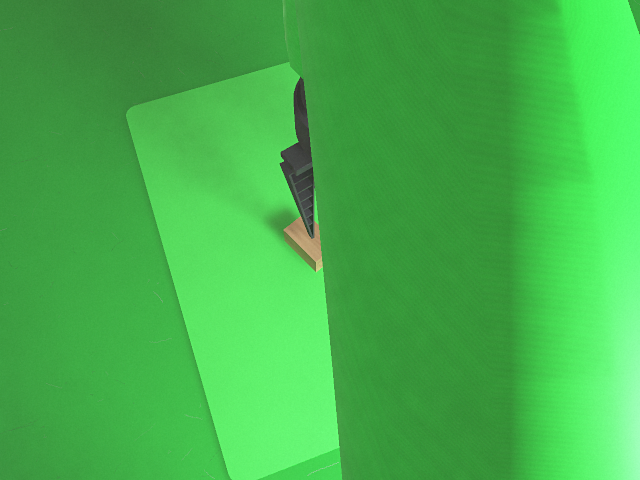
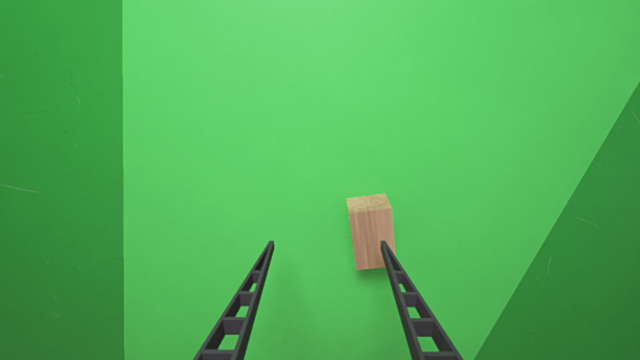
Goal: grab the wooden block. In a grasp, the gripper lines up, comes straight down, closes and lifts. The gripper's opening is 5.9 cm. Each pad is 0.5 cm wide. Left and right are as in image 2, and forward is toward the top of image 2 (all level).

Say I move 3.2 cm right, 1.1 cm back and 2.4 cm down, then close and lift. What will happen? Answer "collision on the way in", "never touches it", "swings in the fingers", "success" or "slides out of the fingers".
success

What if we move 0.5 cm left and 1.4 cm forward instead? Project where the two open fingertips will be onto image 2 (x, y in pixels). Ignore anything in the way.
(264, 222) and (373, 222)

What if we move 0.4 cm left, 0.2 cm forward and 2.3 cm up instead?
(258, 267) and (381, 267)

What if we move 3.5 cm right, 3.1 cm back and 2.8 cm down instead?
(334, 261) and (421, 261)

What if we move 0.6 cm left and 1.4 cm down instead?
(268, 231) and (366, 231)
